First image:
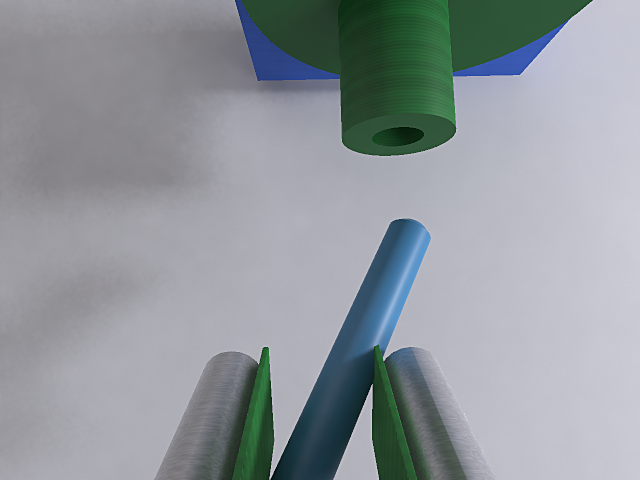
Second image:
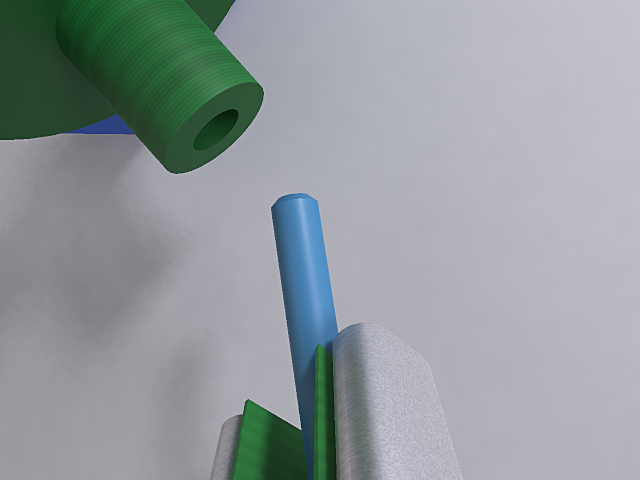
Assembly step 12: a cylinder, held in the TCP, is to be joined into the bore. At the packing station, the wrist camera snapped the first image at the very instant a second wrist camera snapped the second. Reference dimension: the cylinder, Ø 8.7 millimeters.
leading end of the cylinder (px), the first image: (412, 227)
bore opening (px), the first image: (397, 137)
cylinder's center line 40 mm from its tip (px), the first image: (329, 417)
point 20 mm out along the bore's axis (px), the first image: (402, 232)
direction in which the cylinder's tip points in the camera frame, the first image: [0.43, -0.79, 0.43]
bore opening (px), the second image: (216, 130)
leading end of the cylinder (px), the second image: (293, 198)
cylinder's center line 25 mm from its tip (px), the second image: (313, 334)
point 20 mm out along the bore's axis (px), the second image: (288, 210)
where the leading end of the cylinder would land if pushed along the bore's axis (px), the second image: (225, 122)
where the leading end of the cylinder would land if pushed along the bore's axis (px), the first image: (407, 138)
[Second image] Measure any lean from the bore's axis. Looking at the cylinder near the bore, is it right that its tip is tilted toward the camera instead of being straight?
No
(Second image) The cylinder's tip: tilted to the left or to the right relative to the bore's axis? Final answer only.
right
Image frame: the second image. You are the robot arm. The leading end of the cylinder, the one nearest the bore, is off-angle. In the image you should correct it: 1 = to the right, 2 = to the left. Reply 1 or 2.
2
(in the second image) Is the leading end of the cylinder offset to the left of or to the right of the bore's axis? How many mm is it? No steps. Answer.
right, 2.3 mm
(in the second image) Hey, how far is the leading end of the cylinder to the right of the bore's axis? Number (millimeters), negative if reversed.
+2.3
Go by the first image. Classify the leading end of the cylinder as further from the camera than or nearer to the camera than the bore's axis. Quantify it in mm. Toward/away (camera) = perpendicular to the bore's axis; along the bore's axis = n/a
further, 1.1 mm
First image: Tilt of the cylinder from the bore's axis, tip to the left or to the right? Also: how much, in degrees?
right, 22°
